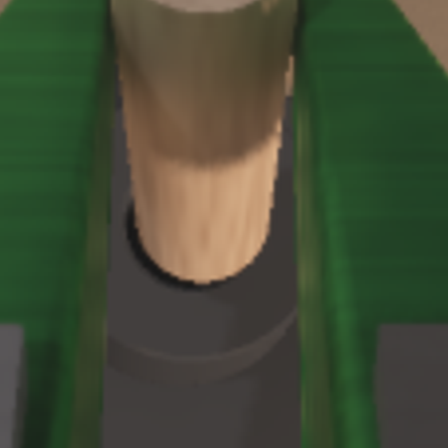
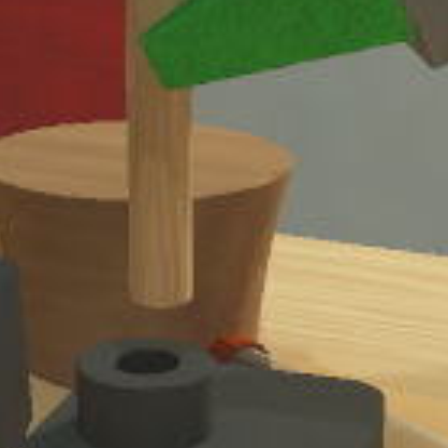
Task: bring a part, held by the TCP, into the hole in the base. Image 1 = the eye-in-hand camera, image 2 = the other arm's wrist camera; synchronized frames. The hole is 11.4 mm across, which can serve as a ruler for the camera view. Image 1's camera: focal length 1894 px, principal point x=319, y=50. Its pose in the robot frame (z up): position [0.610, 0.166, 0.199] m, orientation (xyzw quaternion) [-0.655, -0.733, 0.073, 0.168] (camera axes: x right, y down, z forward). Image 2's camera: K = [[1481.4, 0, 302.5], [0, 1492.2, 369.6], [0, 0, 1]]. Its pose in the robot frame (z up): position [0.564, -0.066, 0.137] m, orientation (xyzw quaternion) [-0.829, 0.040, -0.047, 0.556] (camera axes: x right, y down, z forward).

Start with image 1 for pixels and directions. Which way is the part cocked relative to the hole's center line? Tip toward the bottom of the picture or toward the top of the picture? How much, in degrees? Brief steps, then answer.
Tip at x=202, y=216
30 mm back along its center line: x=203, y=94
If it were straight, that would be at x=245, y=101
The difference has a component of 5.8 px toward the top of the picture
At about 14.75 px/mm, that's 5.8 / 14.75 = 0.4 mm
Its top leans asin(0.4 / 30) = 1° that way, so its tip points toward the bottom of the picture
Answer: Down, 1°
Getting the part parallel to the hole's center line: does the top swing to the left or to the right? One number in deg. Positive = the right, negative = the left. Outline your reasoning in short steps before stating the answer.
Tip at x=202, y=216
30 mm back along its center line: x=203, y=94
If it were straight, that would be at x=245, y=101
The difference has a component of 41.9 px to the left
At about 15.31 px/mm, that's 41.9 / 15.31 = 2.7 mm
Its top leans asin(2.7 / 30) = 5° that way, so its tip points to the right
Answer: +5
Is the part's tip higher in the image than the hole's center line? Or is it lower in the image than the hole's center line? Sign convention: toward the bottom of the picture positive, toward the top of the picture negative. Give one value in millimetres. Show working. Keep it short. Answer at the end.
Tip at x=202, y=216, hole at x=191, y=220
Gap along the axis ≈ 12.1 mm
Pushed straight in, it lands at x=189, y=251
Its miss has a component of 30.5 px toward the bottom of the picture
Scale that way ≈ 11.43 px/mm
Offset = 30.5 / 11.43 = 2.7 mm
Answer: +2.7
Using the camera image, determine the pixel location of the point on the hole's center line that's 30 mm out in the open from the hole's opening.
x=227, y=117
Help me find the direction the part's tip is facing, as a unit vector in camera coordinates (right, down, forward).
[-0.06, 0.34, 0.94]
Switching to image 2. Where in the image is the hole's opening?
x=145, y=361
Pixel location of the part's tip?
x=160, y=294
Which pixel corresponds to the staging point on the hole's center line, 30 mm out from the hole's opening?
x=144, y=192
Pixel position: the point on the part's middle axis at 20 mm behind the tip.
x=160, y=183
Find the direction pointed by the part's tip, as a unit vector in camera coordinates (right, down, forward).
[-0.04, 0.89, 0.46]
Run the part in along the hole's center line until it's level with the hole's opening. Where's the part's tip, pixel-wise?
x=161, y=360
